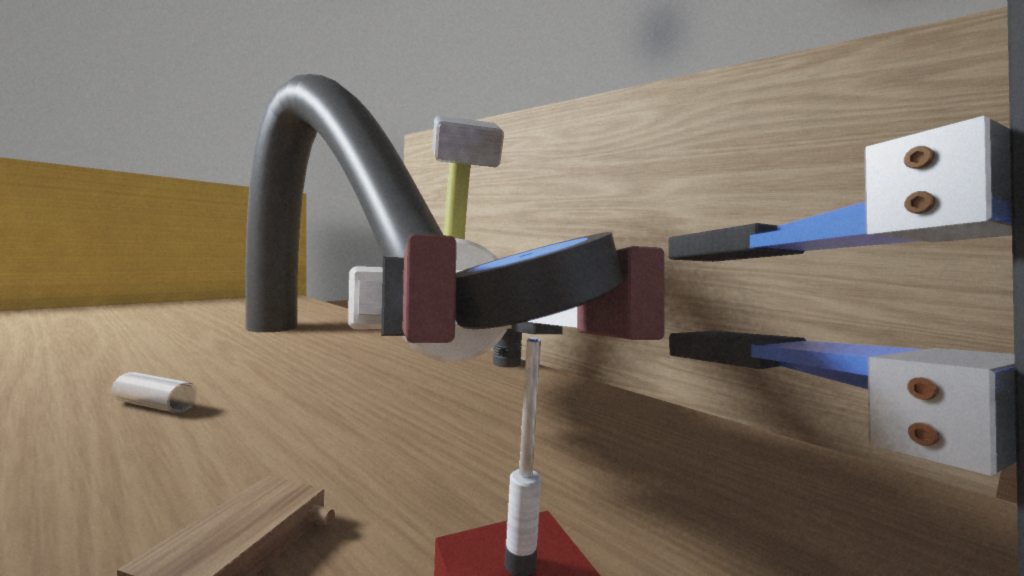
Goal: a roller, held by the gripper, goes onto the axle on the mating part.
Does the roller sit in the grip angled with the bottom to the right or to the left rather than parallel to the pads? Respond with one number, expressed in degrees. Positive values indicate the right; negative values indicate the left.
18
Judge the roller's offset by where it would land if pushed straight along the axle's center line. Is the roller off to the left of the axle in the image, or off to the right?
It's off to the right.
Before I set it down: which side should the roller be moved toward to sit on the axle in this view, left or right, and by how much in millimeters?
Left, 0.8 millimeters
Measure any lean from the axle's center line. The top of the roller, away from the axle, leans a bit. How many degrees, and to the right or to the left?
18° to the left
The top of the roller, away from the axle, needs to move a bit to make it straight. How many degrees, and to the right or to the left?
18° to the right
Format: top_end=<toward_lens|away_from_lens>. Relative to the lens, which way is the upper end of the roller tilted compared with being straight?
top_end=toward_lens
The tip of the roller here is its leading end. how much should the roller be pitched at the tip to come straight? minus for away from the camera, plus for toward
+2°
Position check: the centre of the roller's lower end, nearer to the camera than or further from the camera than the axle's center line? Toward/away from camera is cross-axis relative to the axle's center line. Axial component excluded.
nearer
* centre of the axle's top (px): (534, 338)
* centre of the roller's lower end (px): (539, 301)
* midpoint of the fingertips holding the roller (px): (547, 290)
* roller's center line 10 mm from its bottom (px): (529, 265)
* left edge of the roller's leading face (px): (459, 322)
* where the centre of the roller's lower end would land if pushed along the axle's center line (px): (536, 341)
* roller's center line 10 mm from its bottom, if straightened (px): (541, 264)
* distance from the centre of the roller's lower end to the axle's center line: 4.1 mm
